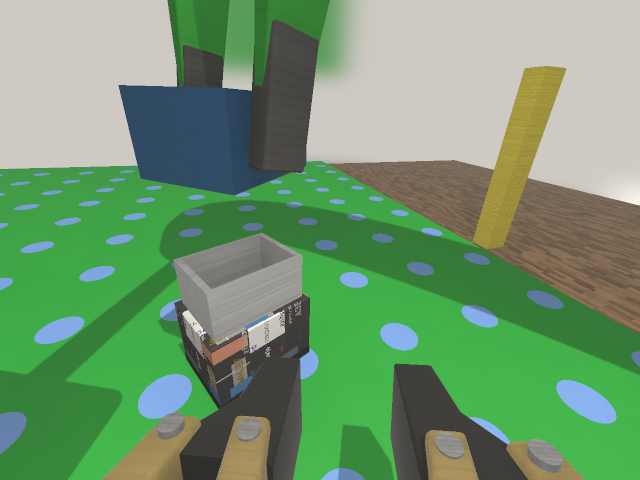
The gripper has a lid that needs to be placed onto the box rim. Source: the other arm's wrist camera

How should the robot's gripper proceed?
Turn the lid 23.8 deg clockwise, as seen from its rear end. Shift the lid 1.1 mm to the left and 3.9 mm nearer to the camera. Then guide it straight on.
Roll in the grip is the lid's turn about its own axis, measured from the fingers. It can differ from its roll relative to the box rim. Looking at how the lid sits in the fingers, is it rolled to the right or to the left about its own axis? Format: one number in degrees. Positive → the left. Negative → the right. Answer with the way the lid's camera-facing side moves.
-23.8
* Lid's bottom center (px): [234, 172]
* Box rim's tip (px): [239, 257]
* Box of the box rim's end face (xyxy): [173, 232, 302, 294]
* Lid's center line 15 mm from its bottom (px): [230, 125]
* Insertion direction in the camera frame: [-0.04, 0.90, 0.43]
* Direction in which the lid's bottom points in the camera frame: [-0.04, 0.90, 0.44]
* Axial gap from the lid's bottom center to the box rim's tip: 31.5 mm
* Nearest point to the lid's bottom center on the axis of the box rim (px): [231, 174]
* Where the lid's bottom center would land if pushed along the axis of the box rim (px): [242, 252]
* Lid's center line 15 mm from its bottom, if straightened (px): [230, 125]
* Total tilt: 0.3 deg
